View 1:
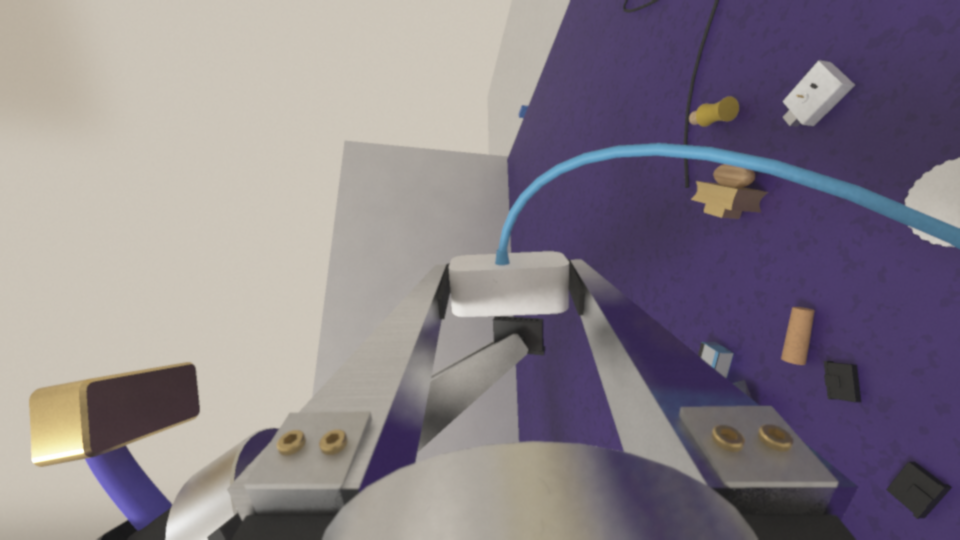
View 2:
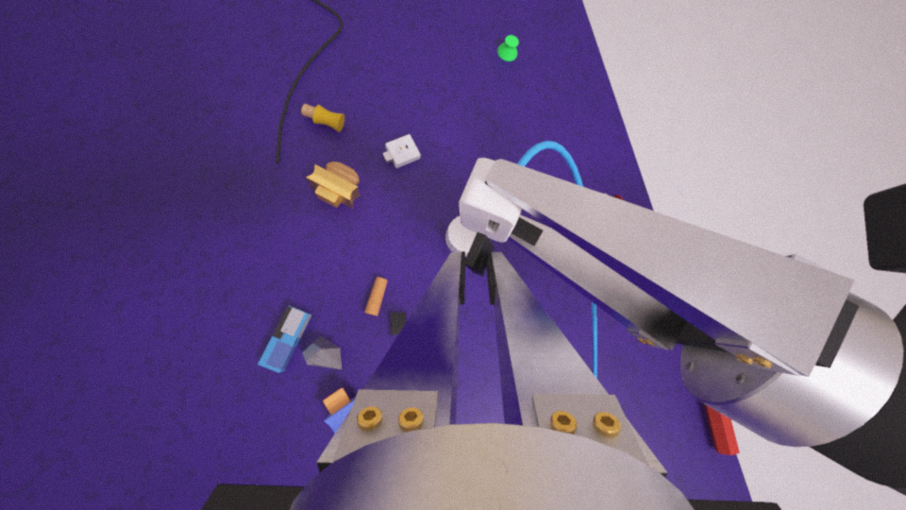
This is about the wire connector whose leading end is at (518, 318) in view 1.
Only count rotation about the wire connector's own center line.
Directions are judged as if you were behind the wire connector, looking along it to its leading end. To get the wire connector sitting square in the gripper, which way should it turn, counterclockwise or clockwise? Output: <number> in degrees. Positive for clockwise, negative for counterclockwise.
+14.5
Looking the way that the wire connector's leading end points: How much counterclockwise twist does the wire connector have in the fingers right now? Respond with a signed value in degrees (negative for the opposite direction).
+14.5
